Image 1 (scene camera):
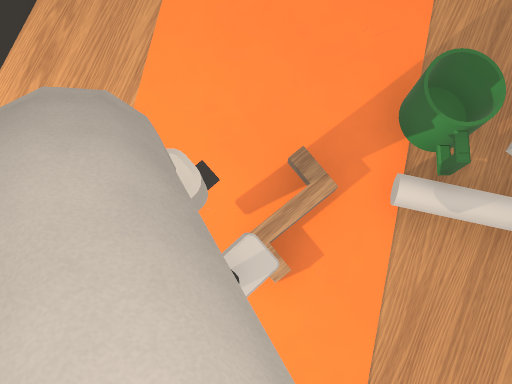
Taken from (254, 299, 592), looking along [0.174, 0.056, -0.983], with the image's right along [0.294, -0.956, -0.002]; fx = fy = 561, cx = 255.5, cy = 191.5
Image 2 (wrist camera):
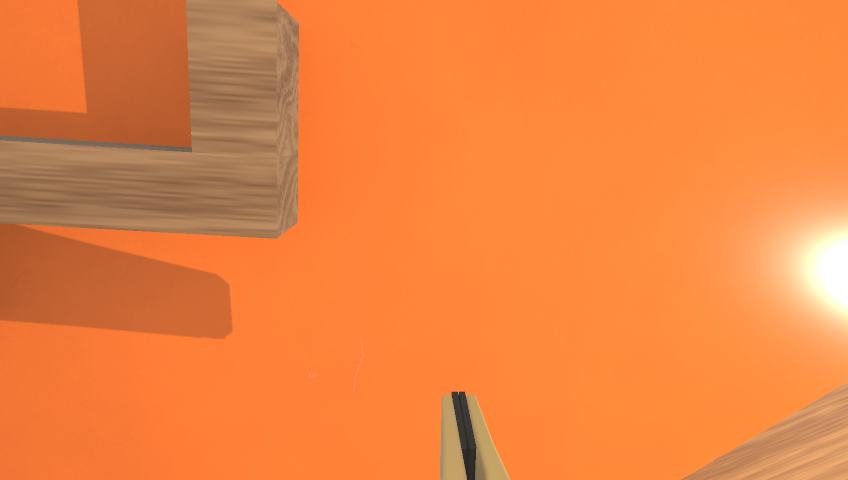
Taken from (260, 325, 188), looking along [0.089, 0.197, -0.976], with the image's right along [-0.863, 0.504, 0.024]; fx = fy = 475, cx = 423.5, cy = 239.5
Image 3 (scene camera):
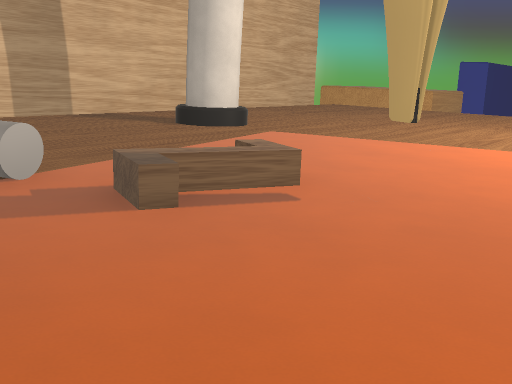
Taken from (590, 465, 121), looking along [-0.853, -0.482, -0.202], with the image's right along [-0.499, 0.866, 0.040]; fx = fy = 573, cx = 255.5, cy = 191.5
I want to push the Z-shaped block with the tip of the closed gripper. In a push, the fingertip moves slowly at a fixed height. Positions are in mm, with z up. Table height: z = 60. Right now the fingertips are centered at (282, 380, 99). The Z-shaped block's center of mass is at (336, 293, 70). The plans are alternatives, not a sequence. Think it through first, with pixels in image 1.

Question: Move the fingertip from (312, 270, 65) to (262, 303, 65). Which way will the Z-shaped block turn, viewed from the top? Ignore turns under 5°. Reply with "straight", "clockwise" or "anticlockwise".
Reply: Center of mass: (289, 214)
Path: (305, 246) to (255, 286)
Looking along the push, its line passes 32 mm left of the center of mass.
Pushing on the left turns it clockwise.
Answer: clockwise

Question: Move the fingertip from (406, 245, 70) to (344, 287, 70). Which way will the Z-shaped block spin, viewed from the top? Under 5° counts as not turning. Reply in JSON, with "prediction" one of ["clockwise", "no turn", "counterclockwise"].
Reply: Center of mass: (289, 214)
Path: (357, 159) to (298, 208)
Looking along the push, its line passes 1 mm left of the center of mass.
That leaves almost no lever to turn it.
Answer: {"prediction": "no turn"}

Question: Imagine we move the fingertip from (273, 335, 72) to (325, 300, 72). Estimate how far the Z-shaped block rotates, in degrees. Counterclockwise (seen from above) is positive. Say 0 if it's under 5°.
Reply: Center of mass: (289, 214)
Path: (226, 265) to (279, 222)
The line of the push goes through the center of mass.
That leaves almost no lever to turn it.
Answer: 0

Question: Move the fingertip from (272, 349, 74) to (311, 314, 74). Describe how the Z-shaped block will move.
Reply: Center of mass: (289, 214)
Path: (211, 261) to (259, 232)
Looking along the push, its line passes 1 mm right of the center of mass.
That leaves almost no lever to turn it.
Answer: It slides along with almost no turn.
